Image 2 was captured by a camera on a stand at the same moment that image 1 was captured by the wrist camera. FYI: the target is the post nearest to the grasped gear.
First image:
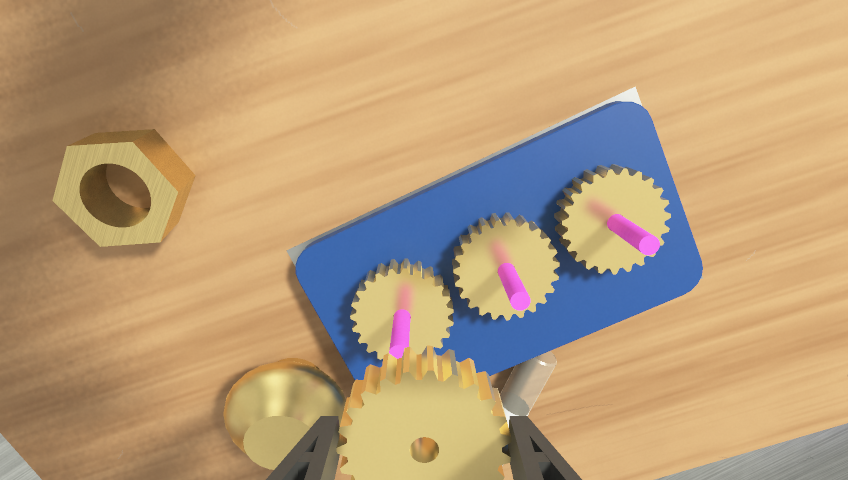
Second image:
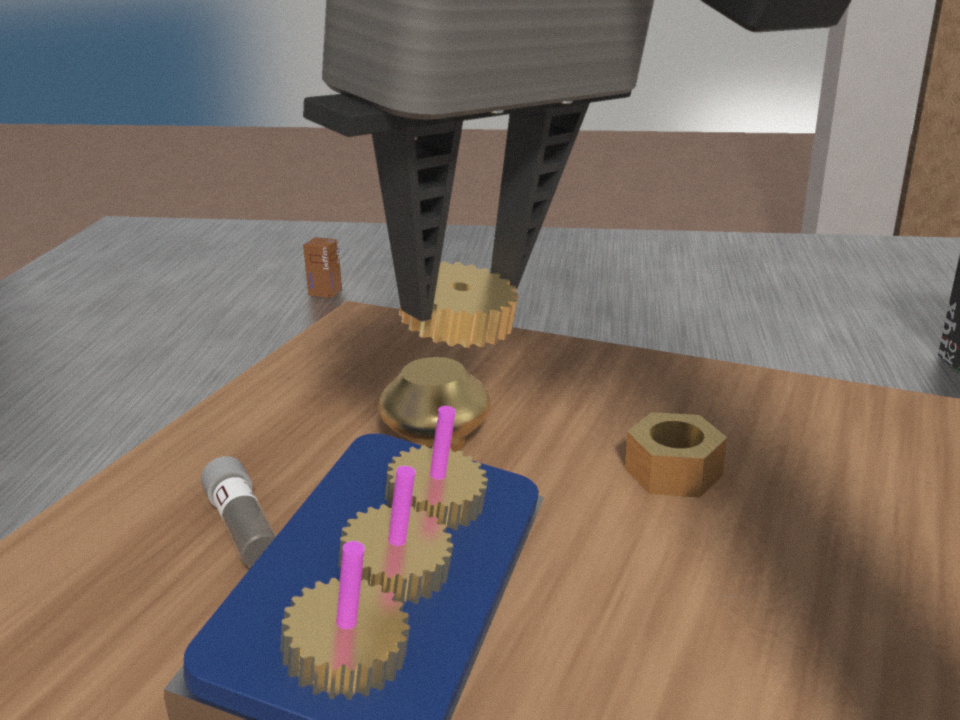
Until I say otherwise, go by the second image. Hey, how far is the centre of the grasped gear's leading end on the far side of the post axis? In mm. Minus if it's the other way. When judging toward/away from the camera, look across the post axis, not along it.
-9.8
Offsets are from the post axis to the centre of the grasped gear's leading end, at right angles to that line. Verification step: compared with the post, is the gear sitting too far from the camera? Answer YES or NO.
NO
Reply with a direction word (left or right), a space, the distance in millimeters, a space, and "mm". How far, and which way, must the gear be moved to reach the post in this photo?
right 1.7 mm
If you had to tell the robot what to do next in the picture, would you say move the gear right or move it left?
I'd say move it right.
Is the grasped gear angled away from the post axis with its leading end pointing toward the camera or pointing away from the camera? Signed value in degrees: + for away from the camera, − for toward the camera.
1.1
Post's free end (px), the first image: [398, 354]
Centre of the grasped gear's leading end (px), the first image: [423, 418]
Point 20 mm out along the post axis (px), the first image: [395, 384]
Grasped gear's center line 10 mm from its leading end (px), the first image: [424, 442]
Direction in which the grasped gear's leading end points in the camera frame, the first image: [-0.01, -0.25, 0.97]
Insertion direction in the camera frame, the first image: [0.00, -0.27, 0.96]
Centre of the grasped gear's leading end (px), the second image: [455, 318]
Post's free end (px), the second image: [447, 410]
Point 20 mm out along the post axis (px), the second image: [453, 366]
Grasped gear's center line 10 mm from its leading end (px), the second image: [459, 294]
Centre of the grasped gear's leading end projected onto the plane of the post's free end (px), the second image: [440, 423]
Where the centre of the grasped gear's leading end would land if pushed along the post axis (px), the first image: [423, 340]
